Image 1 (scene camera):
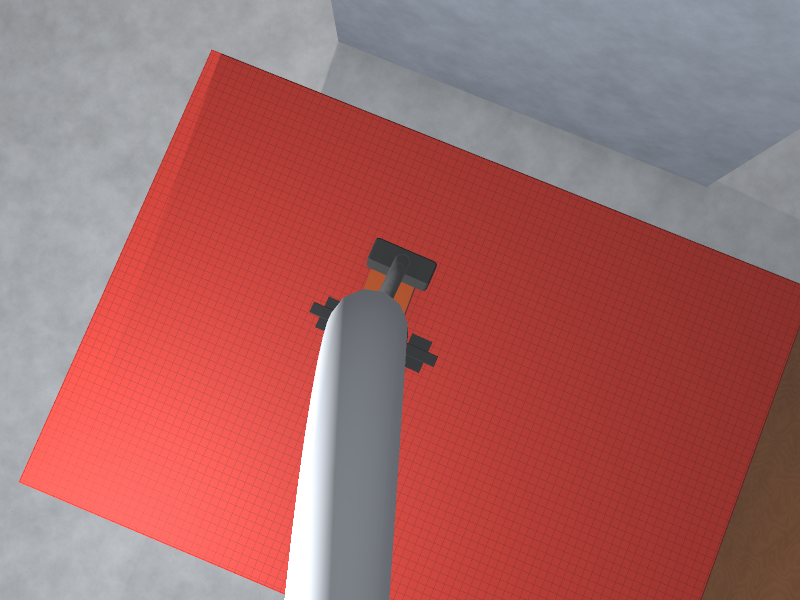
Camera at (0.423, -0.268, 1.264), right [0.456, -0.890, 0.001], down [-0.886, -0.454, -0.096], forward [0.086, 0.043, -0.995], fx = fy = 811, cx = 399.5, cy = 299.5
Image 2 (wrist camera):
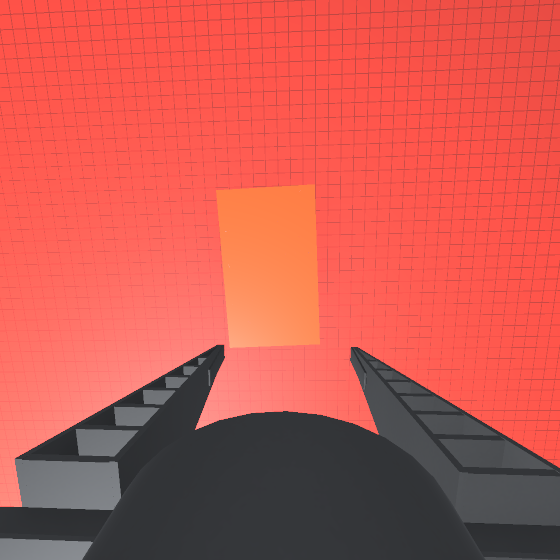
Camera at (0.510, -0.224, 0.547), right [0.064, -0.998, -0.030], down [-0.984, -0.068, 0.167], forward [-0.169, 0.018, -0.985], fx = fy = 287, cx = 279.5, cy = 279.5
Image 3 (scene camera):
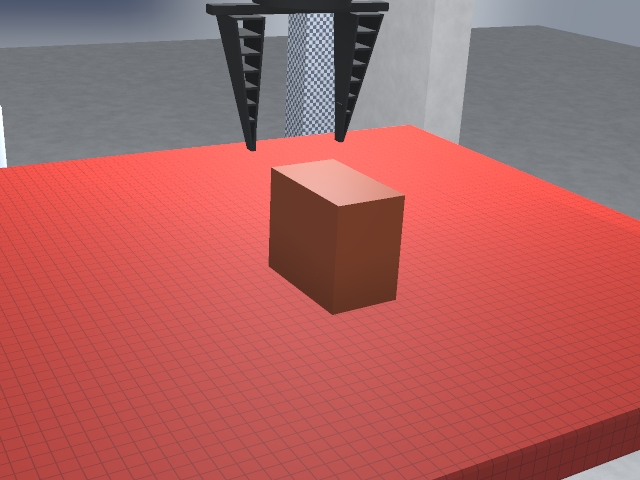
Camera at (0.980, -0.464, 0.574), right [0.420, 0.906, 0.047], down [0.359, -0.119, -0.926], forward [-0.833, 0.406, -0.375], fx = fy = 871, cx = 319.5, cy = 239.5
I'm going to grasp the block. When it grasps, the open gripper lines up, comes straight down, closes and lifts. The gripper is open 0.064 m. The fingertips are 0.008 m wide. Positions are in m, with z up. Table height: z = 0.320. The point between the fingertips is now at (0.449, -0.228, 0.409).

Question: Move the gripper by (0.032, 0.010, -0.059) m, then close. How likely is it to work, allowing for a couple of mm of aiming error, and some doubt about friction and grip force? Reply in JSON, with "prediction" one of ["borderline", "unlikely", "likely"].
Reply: {"prediction": "likely"}
